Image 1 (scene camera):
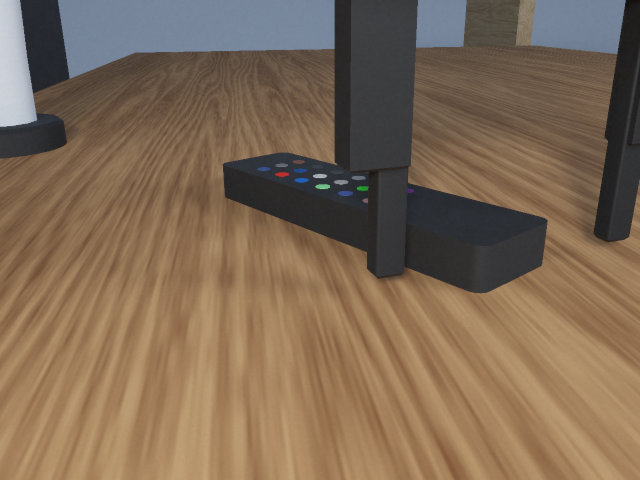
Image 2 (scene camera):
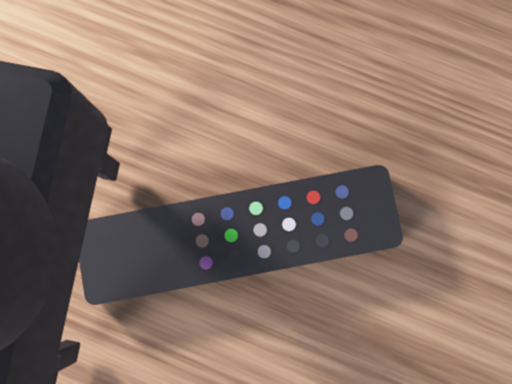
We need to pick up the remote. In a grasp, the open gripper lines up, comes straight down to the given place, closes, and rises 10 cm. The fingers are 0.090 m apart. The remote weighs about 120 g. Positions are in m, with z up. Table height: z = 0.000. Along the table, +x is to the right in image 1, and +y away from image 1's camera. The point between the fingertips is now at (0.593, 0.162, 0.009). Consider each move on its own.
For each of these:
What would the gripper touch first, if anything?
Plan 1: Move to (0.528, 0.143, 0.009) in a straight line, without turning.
The remote
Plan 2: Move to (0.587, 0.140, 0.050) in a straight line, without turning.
Nothing
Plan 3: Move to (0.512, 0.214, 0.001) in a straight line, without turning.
The remote
